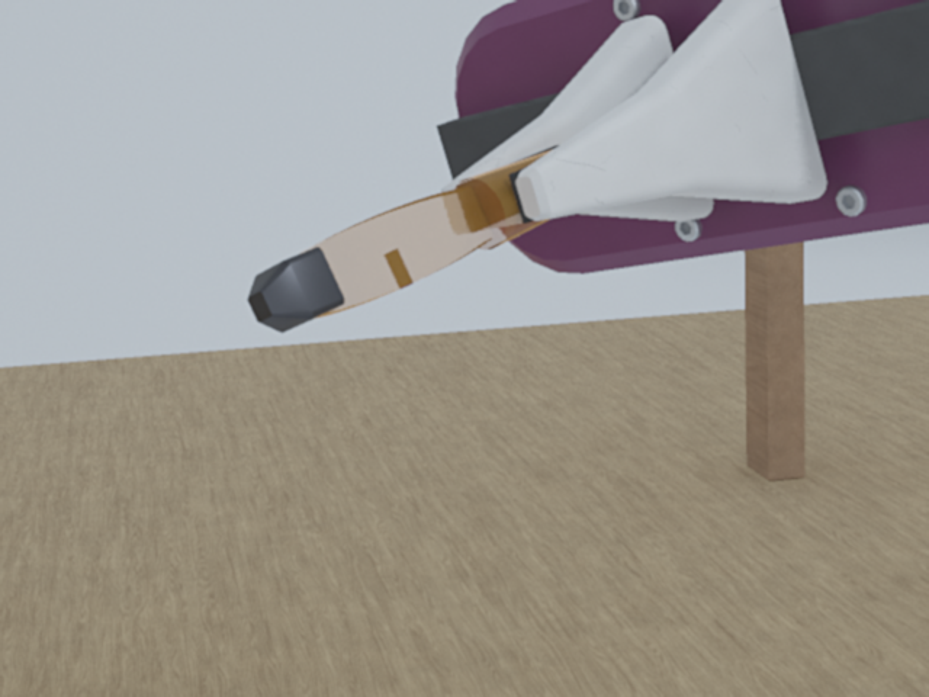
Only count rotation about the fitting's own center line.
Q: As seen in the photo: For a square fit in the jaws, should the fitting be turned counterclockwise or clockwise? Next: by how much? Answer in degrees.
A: 11.3 degrees clockwise
